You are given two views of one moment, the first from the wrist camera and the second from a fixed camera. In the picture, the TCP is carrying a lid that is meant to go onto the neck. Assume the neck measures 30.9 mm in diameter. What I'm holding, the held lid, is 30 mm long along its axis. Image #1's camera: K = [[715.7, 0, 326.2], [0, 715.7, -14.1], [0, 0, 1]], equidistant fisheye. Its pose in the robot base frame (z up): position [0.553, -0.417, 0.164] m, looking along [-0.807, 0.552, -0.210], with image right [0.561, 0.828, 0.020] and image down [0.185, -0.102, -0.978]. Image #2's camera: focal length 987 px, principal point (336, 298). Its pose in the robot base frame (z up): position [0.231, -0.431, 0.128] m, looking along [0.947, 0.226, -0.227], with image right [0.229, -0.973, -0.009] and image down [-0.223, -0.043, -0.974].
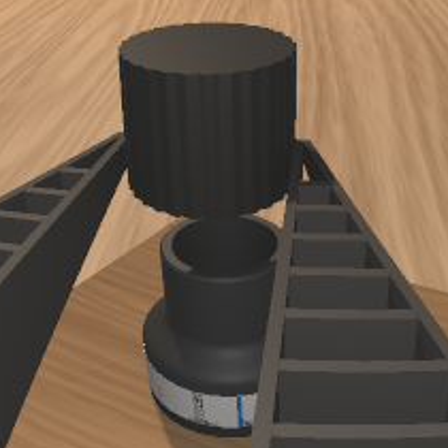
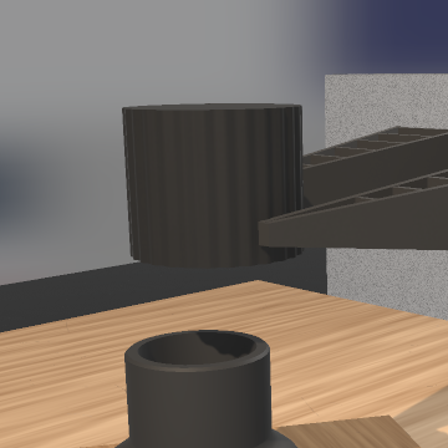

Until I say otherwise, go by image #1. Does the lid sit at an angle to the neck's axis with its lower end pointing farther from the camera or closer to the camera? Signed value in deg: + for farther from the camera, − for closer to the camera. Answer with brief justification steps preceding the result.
If it were straight, the lid would be seen about 63° from end-on
It's seen about 63° from end-on
Its back end leans 63 - 63 = 0°
Final answer: 0
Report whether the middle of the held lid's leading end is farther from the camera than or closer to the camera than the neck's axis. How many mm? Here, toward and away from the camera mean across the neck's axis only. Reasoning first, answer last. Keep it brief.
Image #1: lower end at (211, 177), neck at (224, 242)
Image #2: lower end at (218, 251), neck at (197, 347)
Let g be the gap along the axis, d the offset away from image #1's camera, and s the offset to the right in image #1
s ≈ -2.2 mm
In image #1 it looks 14.4 mm out along the axis: 0.84 g + 0.54 d = 14.4
In image #2 it looks 20.1 mm out along the axis: 0.96 g - 0.19 d + 0.2 s = 20.1
Solving: g = 20.4 mm, d = -5.1 mm
Final answer: Closer, 5.1 mm
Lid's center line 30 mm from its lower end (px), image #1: (207, 46)
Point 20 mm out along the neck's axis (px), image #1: (221, 168)
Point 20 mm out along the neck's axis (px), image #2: (193, 255)
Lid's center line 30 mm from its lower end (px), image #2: (212, 107)
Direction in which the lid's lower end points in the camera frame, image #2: [0.01, 0.97, 0.23]
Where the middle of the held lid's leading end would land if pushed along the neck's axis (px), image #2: (221, 344)
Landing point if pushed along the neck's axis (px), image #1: (215, 254)
